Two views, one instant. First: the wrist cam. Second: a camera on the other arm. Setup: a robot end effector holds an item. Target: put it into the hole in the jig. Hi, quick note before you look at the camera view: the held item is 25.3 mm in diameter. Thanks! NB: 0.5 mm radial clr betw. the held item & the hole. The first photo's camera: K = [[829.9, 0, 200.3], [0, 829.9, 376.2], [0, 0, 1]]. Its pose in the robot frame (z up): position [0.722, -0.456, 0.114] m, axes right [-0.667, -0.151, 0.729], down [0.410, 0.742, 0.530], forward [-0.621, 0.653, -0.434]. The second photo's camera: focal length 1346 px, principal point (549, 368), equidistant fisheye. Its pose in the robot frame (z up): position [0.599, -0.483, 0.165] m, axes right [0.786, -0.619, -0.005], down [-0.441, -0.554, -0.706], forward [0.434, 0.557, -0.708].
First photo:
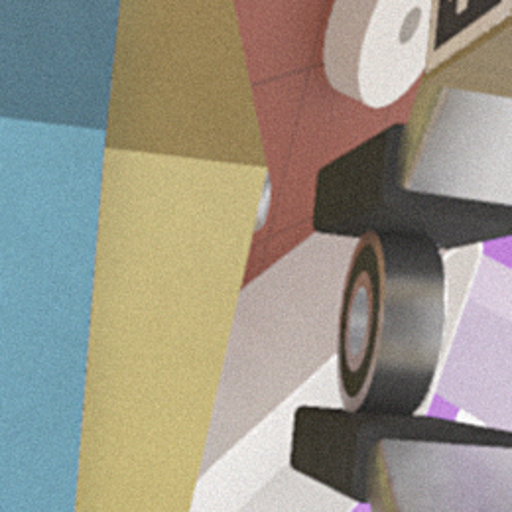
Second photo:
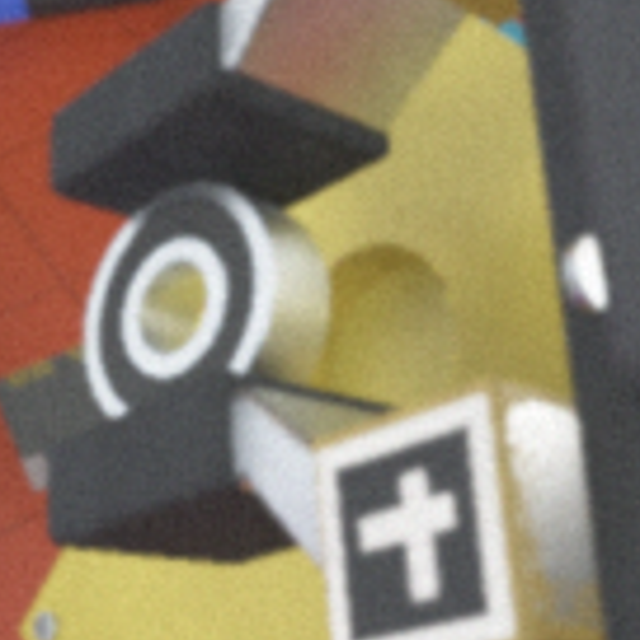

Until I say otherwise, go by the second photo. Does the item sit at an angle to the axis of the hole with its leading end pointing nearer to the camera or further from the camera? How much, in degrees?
further, 4°
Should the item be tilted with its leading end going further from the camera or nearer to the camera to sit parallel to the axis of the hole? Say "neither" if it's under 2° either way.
nearer
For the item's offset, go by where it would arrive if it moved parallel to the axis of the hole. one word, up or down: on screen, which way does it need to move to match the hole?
up
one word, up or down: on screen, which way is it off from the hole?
down
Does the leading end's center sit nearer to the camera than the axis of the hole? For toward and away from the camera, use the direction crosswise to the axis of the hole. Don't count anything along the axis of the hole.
yes
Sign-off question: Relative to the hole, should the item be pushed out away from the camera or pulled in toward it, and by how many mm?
Out away from the camera, 5.4 mm
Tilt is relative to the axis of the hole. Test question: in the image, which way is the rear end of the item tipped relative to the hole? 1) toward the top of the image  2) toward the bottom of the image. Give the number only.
1
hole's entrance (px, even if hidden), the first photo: (173, 330)
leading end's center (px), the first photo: (358, 321)
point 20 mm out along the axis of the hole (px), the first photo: (312, 343)
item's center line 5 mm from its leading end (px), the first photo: (393, 324)
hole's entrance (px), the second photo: (364, 355)
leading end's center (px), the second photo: (230, 326)
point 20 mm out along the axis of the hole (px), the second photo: (237, 316)
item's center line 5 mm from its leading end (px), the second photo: (194, 314)
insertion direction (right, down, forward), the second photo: [0.56, 0.19, 0.81]
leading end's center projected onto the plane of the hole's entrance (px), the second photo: (394, 375)
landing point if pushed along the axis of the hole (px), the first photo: (179, 303)
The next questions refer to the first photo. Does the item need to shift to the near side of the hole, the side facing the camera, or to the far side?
far
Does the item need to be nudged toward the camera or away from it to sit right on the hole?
Away from it
